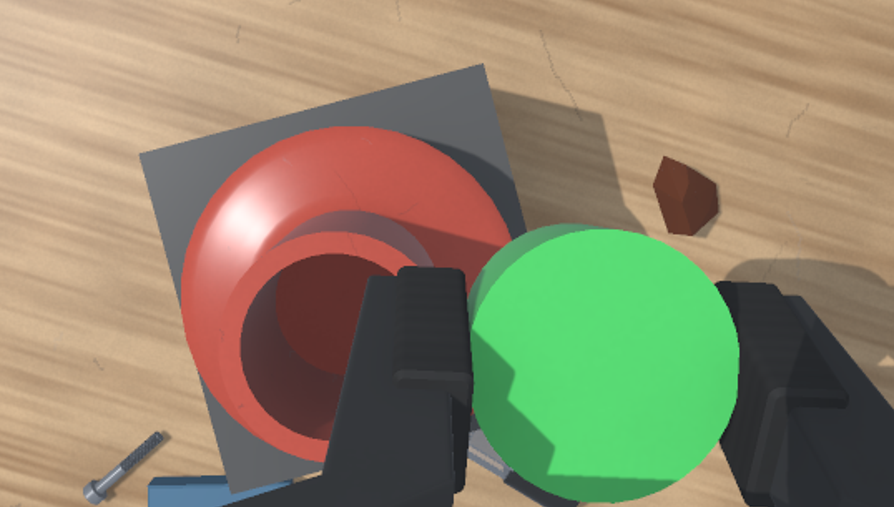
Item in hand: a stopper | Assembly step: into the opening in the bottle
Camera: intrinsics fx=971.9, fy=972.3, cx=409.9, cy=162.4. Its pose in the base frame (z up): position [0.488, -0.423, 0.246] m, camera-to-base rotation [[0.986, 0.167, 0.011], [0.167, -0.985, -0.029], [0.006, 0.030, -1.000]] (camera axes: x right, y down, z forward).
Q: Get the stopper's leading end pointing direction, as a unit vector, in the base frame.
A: [0.00, -0.02, -1.00]

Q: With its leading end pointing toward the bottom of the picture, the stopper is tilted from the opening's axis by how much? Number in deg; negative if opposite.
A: 1

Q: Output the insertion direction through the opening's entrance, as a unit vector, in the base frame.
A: [0.00, 0.00, -1.00]

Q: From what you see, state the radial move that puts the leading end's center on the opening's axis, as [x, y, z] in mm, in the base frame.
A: [-25.7, -10.3, 0.0]

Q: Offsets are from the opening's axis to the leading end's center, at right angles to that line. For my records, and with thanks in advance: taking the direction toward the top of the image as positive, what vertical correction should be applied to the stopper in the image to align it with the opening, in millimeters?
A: -5.8 mm

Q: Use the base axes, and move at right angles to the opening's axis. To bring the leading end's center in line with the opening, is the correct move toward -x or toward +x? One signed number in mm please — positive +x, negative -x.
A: -25.7
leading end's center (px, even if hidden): [546, 307]
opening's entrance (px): [334, 347]
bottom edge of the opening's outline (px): [334, 440]
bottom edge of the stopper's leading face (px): [546, 380]
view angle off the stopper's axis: 12°
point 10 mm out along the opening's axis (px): [328, 366]

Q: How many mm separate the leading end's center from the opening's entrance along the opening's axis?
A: Hard to tell when looking along the axis: probably 0 to 6 mm. A side view would settle it.
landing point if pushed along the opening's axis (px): [543, 302]
